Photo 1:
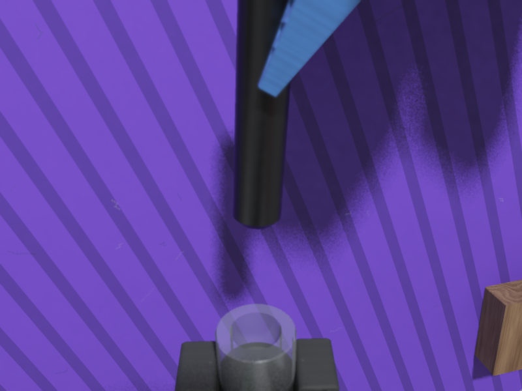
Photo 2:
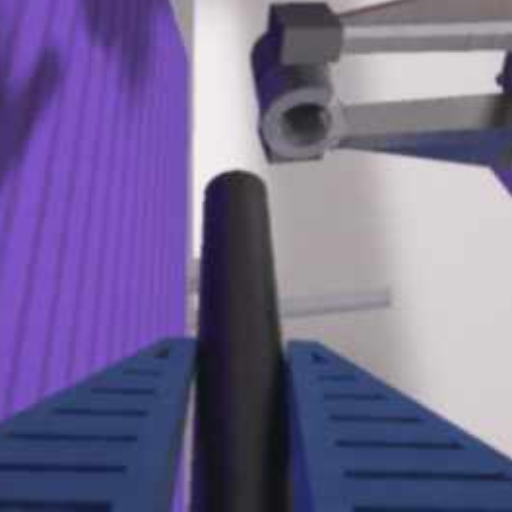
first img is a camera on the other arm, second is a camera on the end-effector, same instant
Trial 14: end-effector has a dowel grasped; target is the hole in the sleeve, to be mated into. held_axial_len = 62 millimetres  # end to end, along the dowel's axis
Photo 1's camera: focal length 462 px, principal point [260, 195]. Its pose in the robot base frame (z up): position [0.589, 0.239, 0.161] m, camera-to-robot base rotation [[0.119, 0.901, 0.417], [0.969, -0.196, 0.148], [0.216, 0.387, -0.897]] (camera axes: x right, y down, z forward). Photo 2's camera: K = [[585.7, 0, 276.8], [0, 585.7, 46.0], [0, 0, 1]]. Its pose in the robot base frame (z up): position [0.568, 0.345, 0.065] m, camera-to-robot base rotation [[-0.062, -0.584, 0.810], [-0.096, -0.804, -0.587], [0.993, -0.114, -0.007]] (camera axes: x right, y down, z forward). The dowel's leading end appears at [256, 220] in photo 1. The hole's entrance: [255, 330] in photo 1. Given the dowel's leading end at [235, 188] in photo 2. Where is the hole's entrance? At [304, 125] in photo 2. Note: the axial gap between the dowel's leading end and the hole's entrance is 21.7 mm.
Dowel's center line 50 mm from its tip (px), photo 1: [265, 22]
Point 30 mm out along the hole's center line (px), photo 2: [330, 221]
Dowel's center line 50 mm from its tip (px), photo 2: [243, 457]
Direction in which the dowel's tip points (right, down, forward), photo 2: [-0.08, -0.44, 0.89]
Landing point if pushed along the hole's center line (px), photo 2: [229, 122]
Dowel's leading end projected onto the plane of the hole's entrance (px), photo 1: [258, 285]
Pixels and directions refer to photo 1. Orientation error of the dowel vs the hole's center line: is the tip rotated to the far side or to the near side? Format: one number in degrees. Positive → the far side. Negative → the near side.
-3
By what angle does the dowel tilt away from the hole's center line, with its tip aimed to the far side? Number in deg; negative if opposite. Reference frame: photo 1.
-3
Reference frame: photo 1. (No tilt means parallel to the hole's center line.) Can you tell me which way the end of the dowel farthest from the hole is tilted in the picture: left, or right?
Right
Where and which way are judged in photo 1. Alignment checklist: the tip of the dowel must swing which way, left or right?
right
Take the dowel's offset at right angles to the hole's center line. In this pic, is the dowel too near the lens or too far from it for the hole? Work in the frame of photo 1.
Too far
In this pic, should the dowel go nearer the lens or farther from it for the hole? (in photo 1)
Nearer
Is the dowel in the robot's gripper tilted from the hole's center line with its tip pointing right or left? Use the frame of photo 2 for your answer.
Right
